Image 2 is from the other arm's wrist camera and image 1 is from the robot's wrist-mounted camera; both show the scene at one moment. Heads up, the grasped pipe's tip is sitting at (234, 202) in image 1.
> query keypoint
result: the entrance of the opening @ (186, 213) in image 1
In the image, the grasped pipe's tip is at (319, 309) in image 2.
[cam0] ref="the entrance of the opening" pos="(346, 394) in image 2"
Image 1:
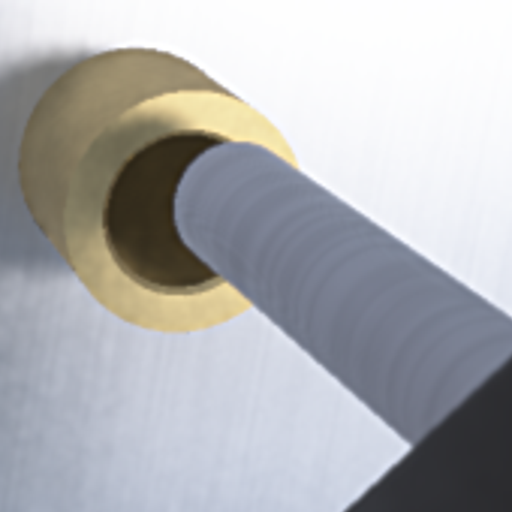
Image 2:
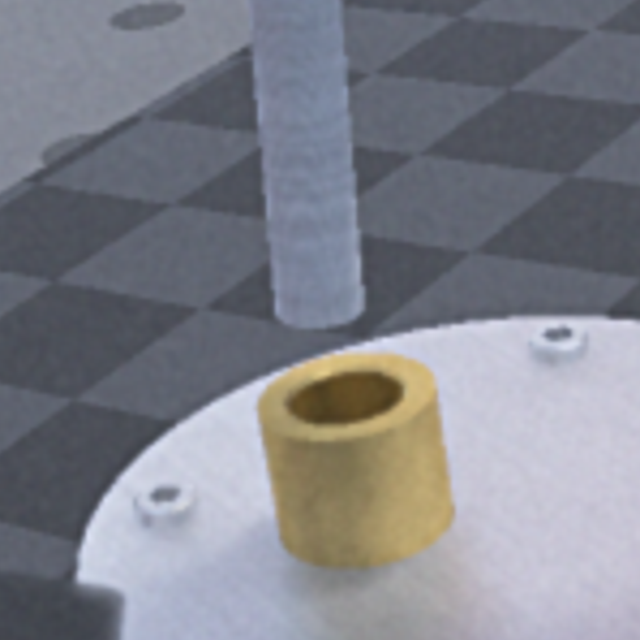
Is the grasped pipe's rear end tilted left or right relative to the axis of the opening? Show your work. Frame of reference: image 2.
Tip at (319, 309)
20 mm back along its center line: (303, 110)
If it were straight, that would be at (287, 113)
The difference has a component of 16.2 px right
At about 10.93 px/mm, that's 16.2 / 10.93 = 1.5 mm
Its rear end leans asin(1.5 / 20) = 4° that way, so its tip points left
Final answer: Right
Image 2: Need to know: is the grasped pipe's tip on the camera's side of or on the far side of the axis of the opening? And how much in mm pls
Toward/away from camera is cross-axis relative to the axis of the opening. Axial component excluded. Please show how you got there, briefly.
Image 2: tip at (319, 309), opening at (346, 394)
Image 1: tip at (234, 202), opening at (186, 213)
Let g be the gap along the axis, d the offset away from image 2's camera, and s the offset to the right in image 2
s ≈ -1.2 mm
In image 2 it looks 8.3 mm out along the axis: 0.89 g + 0.46 d = 8.3
In image 1 it looks -2.7 mm across the axis (down is positive): -0.98 d - 0.18 s = -2.7
Solving: g = 7.8 mm, d = 3.0 mm
Final answer: Far side, 3.0 mm
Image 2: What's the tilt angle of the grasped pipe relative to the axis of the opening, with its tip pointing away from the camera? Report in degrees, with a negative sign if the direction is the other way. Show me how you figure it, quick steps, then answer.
If it were straight, the grasped pipe would be seen about 64° from end-on
It's seen about 66° from end-on
Its rear end leans 66 - 64 = 2° away from the camera, so its tip points towards the camera
Final answer: -2
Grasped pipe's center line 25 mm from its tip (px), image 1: (423, 351)
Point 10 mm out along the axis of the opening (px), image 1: (234, 259)
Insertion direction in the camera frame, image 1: [-0.18, -0.16, 0.97]
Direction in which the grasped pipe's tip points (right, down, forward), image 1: [-0.25, -0.19, 0.95]
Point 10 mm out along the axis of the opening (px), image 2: (330, 300)
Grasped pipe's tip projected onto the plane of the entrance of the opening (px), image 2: (331, 382)
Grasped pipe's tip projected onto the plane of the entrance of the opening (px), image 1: (196, 169)
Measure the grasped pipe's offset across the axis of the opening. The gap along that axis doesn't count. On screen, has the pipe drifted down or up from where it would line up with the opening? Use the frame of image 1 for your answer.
Up
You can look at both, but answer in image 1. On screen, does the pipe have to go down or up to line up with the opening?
Down
